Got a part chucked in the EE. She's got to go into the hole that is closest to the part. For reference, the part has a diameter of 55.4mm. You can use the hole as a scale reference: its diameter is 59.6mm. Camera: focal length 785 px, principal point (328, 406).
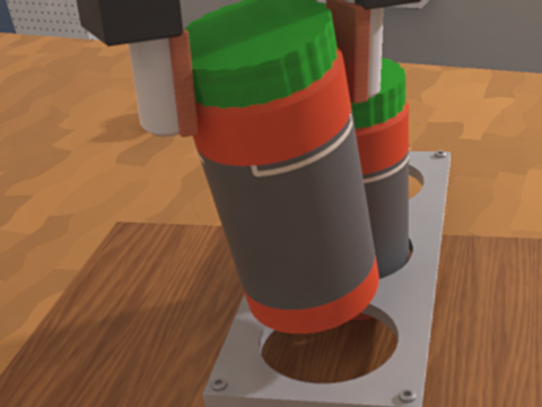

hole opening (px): (328, 337)
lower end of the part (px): (313, 291)
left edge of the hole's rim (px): (258, 344)
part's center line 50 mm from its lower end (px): (287, 187)
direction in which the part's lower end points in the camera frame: [0.18, 0.66, 0.73]
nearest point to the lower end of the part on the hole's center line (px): (325, 301)
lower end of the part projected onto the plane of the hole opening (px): (316, 327)
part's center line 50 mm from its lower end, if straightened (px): (302, 179)
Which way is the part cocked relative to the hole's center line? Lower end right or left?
right
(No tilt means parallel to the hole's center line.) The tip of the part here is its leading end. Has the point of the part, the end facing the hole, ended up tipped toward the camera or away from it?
Away from it
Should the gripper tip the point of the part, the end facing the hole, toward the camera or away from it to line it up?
Toward the camera
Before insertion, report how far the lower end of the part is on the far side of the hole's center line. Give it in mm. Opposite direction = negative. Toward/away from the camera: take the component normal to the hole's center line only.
8
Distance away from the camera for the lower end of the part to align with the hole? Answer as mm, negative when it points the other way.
-8
